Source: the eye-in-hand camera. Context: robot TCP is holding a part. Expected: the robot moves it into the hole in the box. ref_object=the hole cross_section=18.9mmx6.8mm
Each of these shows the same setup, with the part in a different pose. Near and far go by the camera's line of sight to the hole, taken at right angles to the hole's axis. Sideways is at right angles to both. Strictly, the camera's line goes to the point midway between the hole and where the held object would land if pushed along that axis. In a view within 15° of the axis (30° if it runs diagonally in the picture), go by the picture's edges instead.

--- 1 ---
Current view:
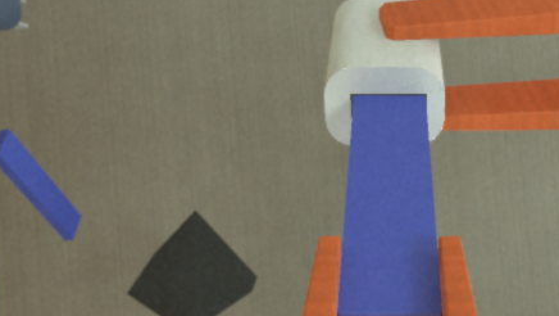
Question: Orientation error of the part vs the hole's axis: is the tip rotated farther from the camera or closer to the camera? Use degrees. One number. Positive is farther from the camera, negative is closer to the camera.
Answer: 0
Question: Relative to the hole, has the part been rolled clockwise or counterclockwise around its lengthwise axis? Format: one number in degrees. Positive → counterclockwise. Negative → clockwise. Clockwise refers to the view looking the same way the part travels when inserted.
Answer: 0
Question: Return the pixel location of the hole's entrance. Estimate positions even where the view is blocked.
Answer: (388, 105)
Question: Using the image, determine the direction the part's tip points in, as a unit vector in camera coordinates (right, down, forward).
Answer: [-0.01, -0.57, 0.82]
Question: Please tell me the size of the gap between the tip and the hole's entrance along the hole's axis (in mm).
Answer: 0.2 mm

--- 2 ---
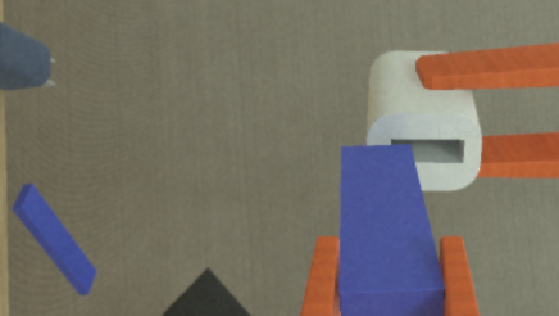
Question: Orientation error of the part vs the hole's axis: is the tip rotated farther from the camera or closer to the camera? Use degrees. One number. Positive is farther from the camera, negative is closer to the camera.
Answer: 8
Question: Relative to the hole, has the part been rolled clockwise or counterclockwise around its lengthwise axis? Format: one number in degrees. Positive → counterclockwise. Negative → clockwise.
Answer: 2
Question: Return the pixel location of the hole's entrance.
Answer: (427, 151)
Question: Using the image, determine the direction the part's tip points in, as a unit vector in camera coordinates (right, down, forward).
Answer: [-0.06, -0.37, 0.93]
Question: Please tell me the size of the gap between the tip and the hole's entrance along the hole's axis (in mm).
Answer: 2.7 mm

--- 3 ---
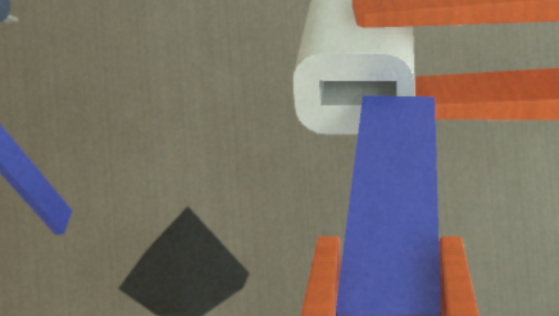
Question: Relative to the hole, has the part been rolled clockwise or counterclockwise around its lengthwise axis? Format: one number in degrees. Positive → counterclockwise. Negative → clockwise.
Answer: 0
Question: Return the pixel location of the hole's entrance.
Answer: (358, 93)
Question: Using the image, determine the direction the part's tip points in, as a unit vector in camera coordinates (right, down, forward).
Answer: [0.02, -0.57, 0.82]
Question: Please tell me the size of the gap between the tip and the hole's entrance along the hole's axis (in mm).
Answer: 0.8 mm

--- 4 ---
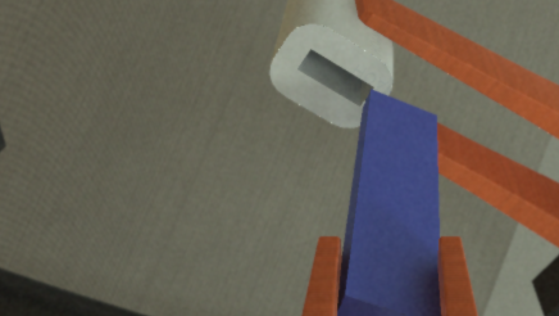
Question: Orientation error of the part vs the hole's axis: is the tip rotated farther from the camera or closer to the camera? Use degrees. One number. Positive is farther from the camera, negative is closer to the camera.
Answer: 1
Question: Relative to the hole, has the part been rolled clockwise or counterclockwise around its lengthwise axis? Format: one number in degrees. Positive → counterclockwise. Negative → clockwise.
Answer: 11
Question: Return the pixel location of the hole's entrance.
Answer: (336, 78)
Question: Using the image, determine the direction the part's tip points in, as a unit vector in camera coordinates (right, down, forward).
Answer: [0.03, -0.55, 0.83]
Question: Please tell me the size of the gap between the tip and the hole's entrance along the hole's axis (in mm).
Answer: 8.7 mm

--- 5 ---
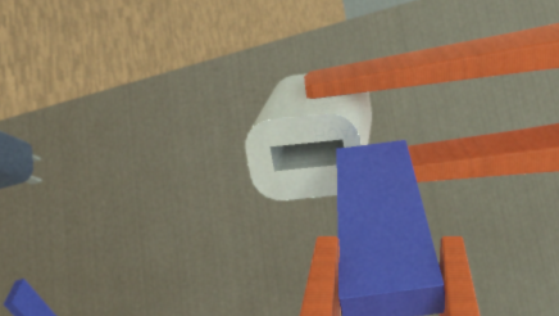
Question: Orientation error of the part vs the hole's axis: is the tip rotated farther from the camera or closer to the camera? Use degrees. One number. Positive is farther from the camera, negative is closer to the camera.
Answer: 2
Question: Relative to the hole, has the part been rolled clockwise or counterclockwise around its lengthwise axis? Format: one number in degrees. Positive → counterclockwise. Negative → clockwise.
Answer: 0
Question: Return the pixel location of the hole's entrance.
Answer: (308, 155)
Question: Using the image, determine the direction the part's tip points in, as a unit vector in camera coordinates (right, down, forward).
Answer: [-0.08, -0.38, 0.92]
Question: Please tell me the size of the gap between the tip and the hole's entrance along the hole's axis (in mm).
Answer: 0.9 mm

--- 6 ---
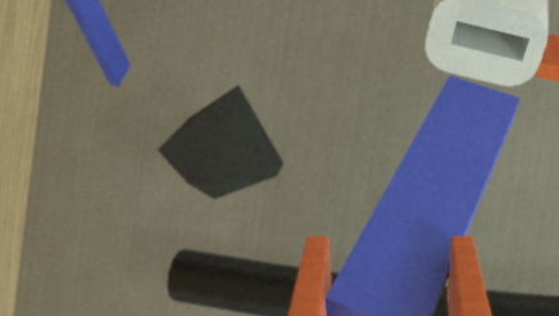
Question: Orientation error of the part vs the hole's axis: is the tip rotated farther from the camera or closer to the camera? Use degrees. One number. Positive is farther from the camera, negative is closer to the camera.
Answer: 1
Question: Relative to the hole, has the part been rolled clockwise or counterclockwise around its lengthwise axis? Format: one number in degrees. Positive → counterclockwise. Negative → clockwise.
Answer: 2
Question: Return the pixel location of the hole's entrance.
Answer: (489, 41)
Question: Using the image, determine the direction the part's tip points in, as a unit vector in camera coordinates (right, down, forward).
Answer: [0.32, -0.60, 0.73]
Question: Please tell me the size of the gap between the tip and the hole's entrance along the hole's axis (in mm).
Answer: 17.6 mm

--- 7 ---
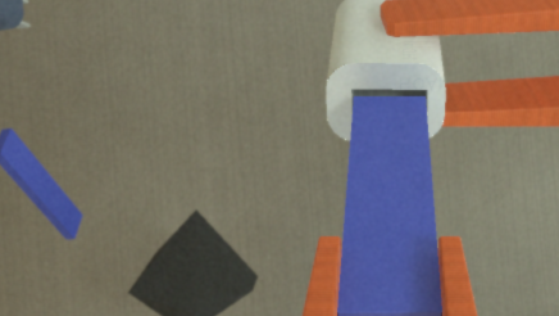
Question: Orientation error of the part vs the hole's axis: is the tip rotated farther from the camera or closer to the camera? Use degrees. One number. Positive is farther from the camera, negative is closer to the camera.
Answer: 0
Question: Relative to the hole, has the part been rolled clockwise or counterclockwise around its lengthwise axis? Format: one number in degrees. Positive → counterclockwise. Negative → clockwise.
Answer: 0
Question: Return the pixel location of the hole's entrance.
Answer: (389, 101)
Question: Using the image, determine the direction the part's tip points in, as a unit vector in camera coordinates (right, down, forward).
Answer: [-0.01, -0.57, 0.82]
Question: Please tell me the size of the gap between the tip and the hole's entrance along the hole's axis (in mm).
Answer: 2.1 mm

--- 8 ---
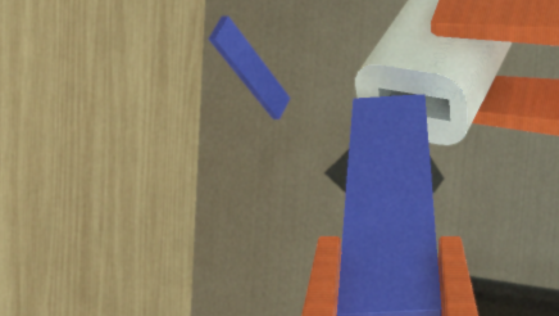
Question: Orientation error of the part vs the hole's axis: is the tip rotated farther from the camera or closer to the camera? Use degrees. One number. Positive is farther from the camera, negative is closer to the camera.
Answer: 19
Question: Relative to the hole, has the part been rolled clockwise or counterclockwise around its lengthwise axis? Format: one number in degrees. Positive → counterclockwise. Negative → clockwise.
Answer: 0
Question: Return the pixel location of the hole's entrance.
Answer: (414, 104)
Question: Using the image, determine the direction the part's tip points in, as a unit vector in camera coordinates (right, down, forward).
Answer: [-0.01, -0.57, 0.82]
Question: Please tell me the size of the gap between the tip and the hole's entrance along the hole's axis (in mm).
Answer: 4.3 mm
